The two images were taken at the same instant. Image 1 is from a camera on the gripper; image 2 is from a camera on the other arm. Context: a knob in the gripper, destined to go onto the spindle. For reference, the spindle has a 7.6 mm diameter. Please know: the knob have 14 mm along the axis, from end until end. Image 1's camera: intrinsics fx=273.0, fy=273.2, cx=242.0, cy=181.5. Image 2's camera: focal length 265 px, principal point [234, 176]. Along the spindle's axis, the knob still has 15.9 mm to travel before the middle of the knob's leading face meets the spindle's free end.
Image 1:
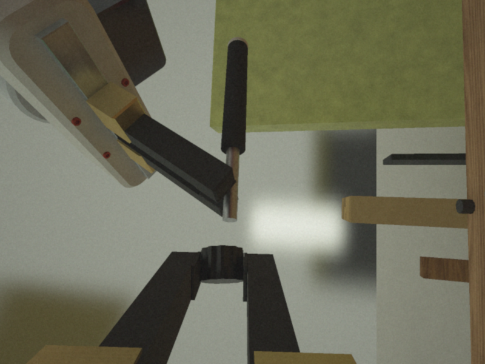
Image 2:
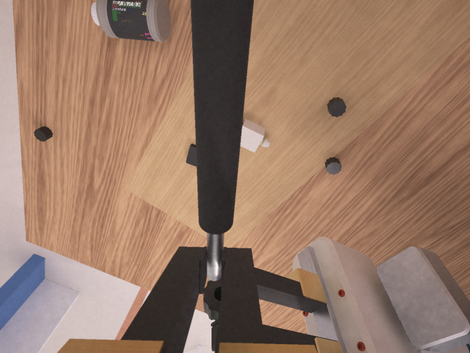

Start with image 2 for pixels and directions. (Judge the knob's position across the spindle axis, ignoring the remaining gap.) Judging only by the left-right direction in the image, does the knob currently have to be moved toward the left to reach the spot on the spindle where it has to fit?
Yes
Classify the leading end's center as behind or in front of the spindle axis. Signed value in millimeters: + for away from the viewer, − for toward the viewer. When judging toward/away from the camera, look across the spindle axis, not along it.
-2
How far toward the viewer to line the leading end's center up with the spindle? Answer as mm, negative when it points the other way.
-2
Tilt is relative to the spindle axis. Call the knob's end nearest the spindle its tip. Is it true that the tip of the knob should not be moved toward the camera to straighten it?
Yes
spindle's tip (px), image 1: [229, 220]
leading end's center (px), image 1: [222, 249]
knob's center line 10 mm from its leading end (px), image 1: [222, 271]
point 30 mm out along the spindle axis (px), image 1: [226, 282]
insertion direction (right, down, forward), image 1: [0.03, -0.90, 0.43]
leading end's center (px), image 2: [221, 293]
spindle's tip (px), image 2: [214, 274]
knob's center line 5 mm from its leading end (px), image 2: [220, 297]
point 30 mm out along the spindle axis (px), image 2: [213, 300]
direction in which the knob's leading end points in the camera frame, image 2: [0.06, -0.73, -0.68]
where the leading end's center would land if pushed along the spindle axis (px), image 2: [222, 278]
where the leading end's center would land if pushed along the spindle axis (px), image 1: [224, 217]
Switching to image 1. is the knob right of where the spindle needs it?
no
